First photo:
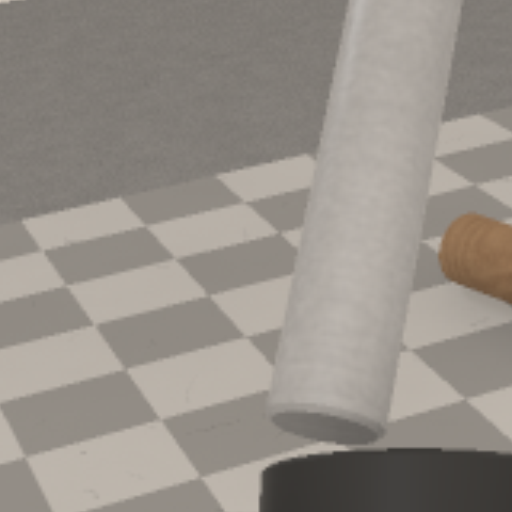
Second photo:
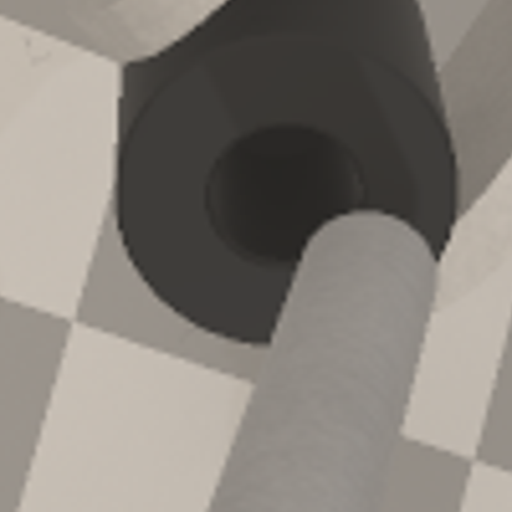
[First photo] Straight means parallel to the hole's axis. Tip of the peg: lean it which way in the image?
Right

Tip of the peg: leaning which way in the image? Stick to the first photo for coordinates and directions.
Left

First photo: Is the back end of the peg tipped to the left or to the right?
right

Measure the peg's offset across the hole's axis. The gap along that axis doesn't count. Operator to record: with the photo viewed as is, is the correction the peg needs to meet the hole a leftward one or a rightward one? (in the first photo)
Rightward

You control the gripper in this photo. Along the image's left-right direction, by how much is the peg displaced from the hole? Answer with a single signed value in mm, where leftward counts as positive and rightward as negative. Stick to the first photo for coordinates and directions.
+7 mm

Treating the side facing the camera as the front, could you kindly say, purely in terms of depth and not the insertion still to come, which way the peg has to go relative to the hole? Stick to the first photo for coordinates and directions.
Toward the back

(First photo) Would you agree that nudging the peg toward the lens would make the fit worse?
Yes

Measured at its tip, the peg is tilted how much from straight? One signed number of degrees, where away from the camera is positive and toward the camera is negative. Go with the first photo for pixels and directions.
-5.4°
